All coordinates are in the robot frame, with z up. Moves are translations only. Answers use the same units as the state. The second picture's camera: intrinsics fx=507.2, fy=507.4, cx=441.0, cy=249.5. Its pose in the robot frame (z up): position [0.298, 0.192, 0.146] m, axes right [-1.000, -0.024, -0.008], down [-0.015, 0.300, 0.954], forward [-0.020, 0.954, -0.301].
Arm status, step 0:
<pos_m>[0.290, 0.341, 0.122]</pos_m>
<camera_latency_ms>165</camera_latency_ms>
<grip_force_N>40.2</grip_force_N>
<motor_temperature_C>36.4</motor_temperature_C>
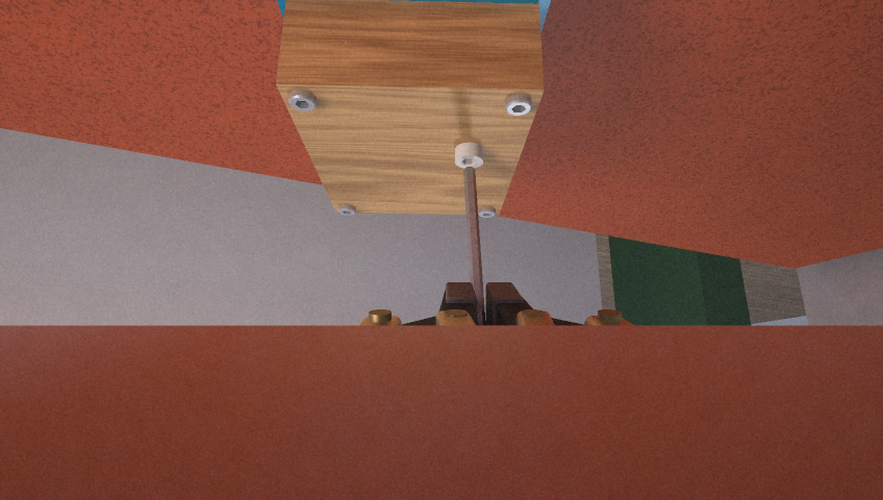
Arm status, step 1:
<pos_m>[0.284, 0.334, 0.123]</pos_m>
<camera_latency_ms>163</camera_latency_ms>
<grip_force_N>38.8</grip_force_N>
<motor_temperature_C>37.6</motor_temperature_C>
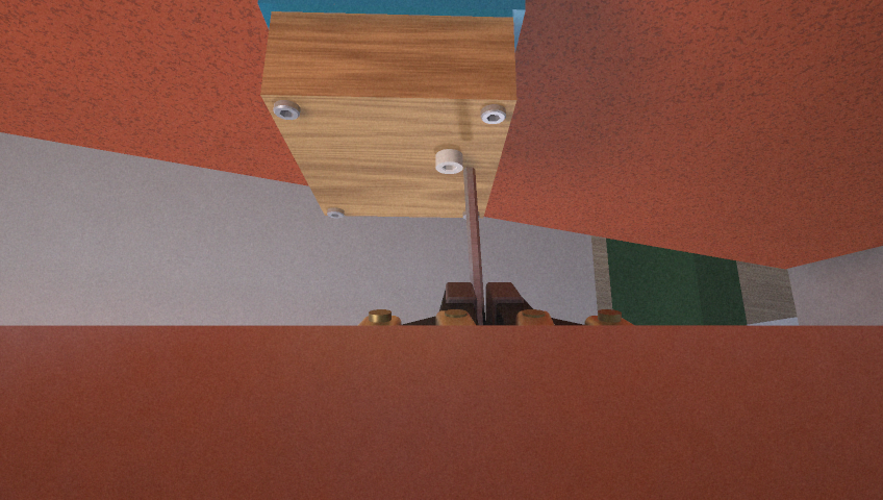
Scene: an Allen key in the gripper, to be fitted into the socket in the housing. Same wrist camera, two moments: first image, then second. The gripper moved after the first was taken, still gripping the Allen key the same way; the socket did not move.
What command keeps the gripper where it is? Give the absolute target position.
[0.284, 0.334, 0.123]
